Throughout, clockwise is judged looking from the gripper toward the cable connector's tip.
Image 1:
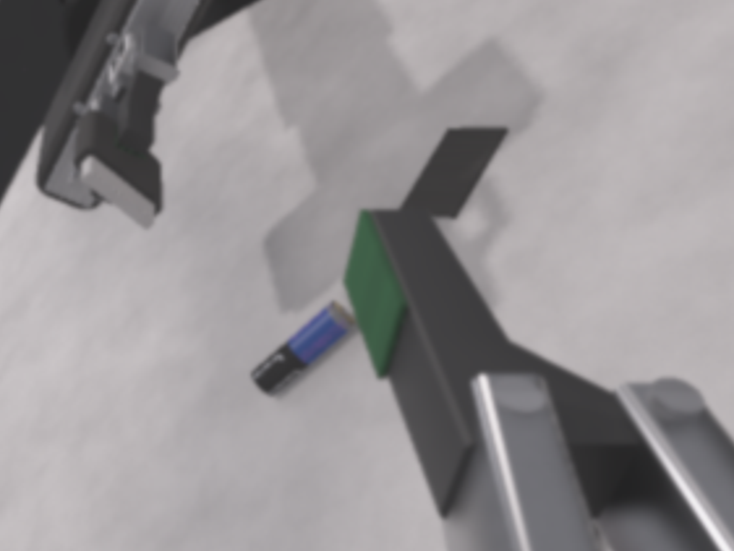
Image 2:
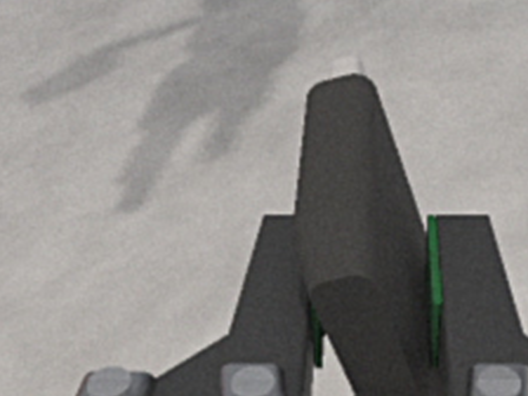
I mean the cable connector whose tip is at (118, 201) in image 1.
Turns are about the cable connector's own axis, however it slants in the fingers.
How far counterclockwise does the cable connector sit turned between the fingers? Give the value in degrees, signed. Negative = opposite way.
17
